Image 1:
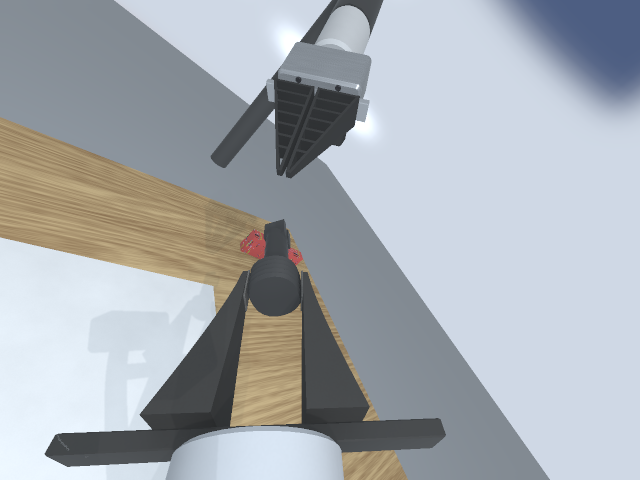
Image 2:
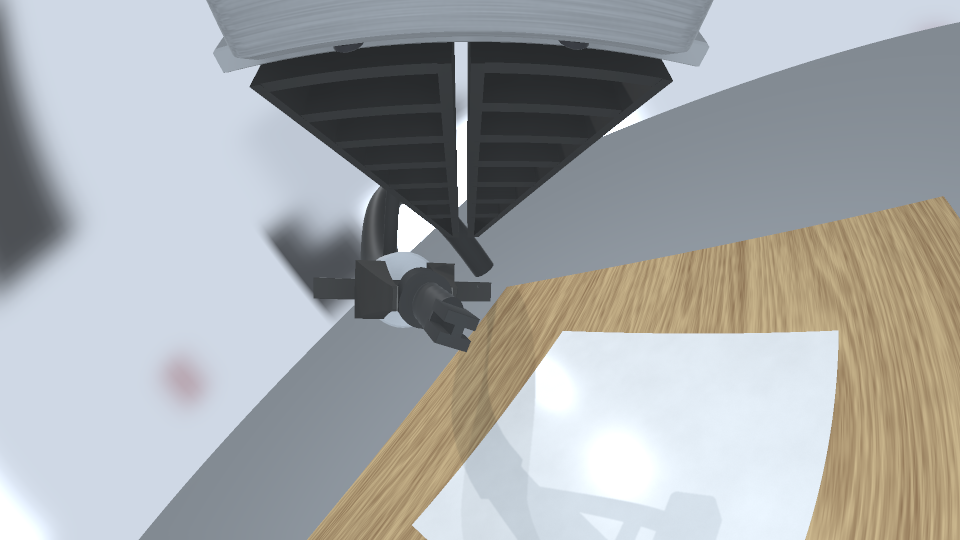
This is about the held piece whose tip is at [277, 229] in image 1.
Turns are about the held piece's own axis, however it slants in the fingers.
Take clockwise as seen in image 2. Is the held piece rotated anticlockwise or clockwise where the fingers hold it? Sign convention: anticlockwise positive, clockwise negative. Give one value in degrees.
-19
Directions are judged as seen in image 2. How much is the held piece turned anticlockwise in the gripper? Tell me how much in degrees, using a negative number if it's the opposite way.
-19
